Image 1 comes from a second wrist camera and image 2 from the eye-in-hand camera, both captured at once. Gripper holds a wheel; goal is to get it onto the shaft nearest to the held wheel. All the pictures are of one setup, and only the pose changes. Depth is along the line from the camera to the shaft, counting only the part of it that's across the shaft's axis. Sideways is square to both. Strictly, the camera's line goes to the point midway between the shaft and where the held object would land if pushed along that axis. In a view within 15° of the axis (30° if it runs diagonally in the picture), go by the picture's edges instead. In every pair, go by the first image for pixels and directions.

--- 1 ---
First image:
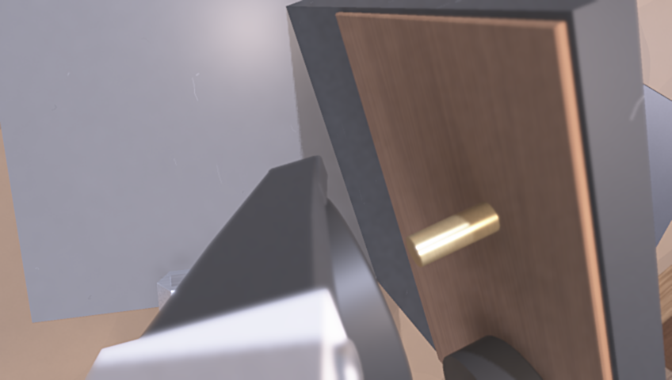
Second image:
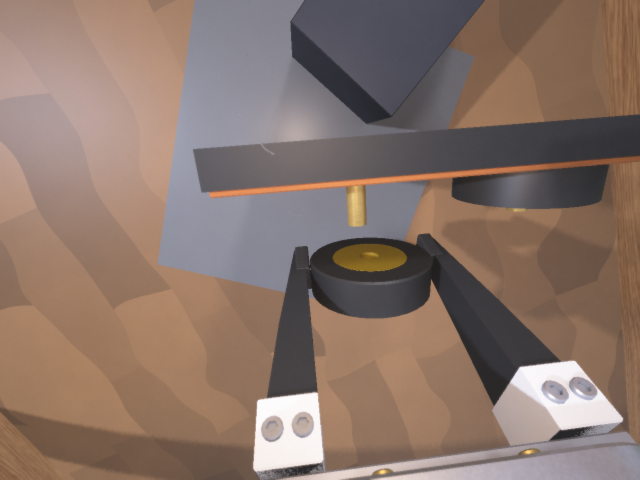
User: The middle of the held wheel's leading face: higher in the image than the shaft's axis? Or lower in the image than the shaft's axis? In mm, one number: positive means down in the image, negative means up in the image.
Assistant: +4.0
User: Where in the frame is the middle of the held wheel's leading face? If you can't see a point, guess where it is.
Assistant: (361, 294)
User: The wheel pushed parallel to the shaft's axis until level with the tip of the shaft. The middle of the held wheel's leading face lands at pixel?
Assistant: (417, 267)

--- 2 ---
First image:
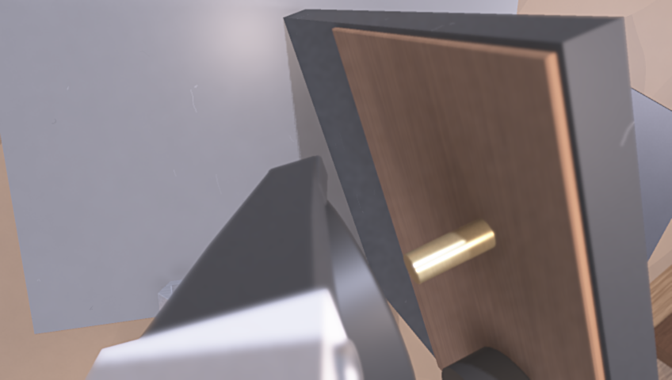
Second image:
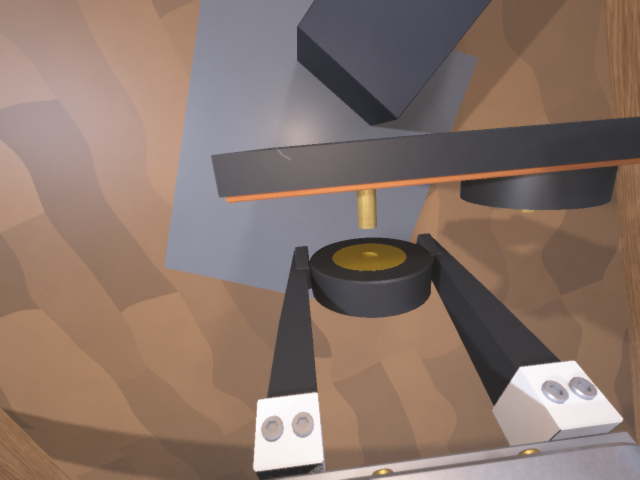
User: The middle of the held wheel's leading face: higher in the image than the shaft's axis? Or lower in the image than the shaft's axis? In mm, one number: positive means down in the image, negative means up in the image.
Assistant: 0.0
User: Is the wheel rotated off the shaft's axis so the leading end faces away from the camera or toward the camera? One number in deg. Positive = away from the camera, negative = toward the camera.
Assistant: 0.0
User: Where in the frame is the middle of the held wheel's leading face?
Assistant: (362, 293)
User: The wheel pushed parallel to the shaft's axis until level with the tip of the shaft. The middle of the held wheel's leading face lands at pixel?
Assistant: (411, 269)

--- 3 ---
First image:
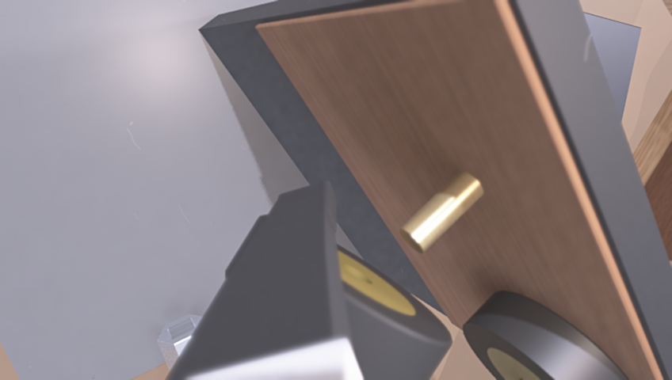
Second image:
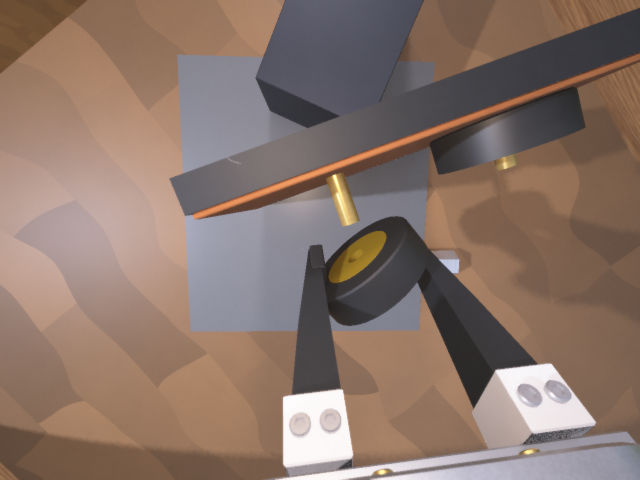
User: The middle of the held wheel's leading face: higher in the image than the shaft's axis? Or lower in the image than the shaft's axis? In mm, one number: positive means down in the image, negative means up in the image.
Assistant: -3.5
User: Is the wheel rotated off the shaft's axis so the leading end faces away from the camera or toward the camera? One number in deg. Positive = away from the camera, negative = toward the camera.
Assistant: -18.9
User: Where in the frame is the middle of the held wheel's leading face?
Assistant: (356, 273)
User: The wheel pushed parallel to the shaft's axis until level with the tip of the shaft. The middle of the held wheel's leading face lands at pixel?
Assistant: (400, 231)

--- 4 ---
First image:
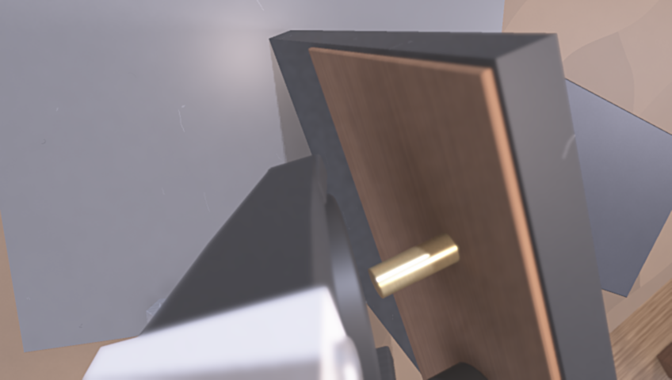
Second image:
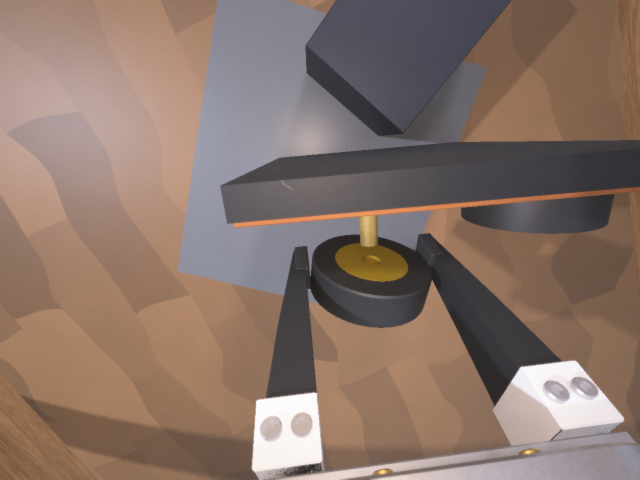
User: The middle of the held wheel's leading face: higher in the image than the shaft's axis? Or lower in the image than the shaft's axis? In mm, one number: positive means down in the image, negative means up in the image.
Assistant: +1.9
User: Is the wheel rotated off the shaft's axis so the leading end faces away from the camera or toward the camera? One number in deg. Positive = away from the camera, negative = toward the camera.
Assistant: -2.9
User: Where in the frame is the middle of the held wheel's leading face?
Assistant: (355, 301)
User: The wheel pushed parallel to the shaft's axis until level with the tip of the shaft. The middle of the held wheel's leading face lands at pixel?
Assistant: (380, 289)

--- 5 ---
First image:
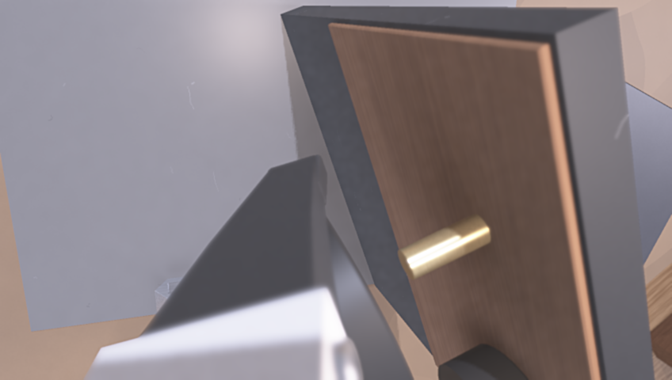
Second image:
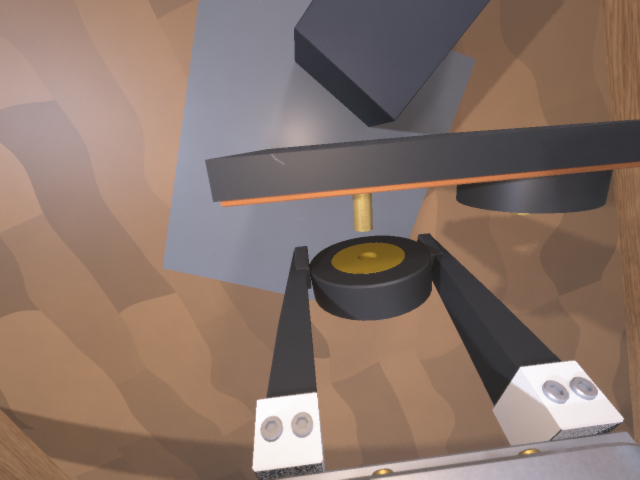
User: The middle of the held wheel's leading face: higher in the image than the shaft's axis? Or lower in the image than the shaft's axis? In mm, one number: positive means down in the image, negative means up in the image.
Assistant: +1.1
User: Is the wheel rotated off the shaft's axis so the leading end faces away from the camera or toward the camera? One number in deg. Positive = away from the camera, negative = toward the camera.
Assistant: -3.9
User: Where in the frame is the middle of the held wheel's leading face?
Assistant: (360, 292)
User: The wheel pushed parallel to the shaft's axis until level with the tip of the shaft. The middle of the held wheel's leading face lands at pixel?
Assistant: (407, 269)
